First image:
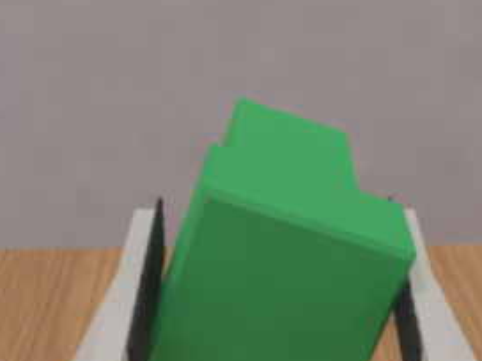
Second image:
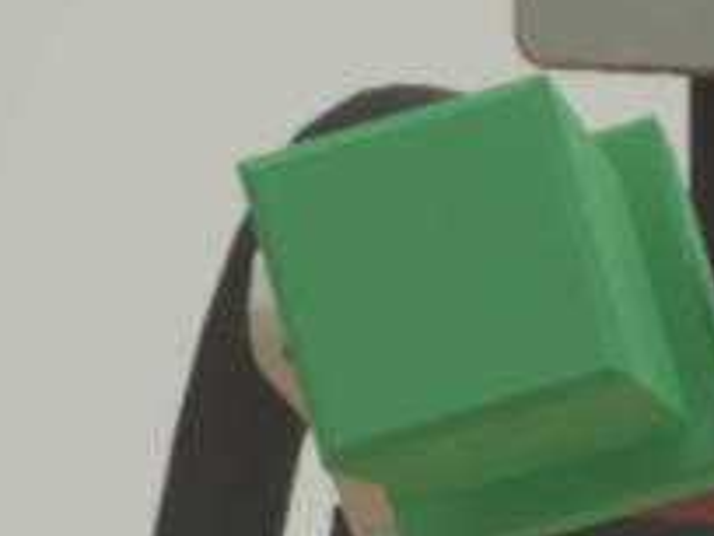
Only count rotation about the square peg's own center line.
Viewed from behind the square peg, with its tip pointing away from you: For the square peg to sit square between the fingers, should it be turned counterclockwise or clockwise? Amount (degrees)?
19 degrees counterclockwise

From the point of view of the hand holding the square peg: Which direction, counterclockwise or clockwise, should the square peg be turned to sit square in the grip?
counterclockwise

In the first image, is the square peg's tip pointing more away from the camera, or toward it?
away

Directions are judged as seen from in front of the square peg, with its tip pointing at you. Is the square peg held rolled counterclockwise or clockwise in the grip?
counterclockwise
